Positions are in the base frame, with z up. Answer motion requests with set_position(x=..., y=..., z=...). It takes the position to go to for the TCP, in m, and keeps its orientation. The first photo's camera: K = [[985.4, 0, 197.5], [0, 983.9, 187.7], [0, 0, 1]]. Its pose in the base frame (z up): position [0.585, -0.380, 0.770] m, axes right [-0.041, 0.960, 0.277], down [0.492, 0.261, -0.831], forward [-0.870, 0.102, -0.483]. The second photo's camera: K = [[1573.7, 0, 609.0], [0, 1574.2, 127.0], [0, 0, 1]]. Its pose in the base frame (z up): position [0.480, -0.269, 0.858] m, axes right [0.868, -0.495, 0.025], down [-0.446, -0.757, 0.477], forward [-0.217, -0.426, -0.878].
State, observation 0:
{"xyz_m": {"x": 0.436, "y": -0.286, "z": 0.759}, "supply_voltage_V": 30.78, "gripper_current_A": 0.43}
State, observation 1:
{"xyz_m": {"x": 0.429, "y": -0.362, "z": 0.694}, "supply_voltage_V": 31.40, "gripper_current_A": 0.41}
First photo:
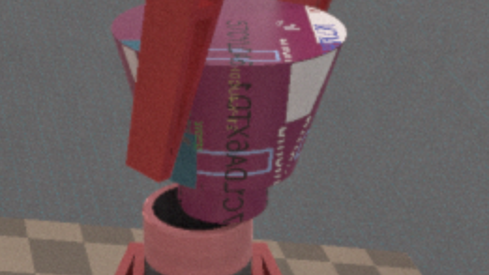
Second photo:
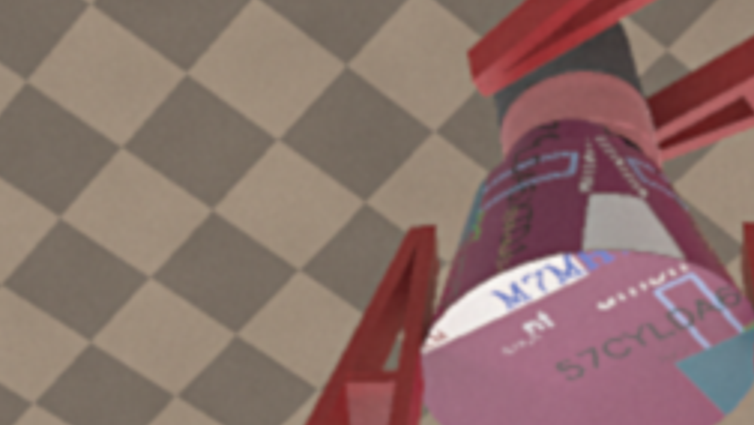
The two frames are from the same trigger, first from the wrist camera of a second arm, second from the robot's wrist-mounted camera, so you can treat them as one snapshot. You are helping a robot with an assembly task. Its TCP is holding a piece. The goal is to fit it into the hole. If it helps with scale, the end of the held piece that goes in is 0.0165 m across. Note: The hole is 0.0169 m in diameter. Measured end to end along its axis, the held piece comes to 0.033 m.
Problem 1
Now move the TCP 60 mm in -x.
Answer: set_position(x=0.369, y=-0.362, z=0.694)
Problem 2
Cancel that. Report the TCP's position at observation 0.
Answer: {"x": 0.436, "y": -0.286, "z": 0.759}
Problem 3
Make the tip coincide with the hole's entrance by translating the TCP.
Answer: set_position(x=0.430, y=-0.366, z=0.692)
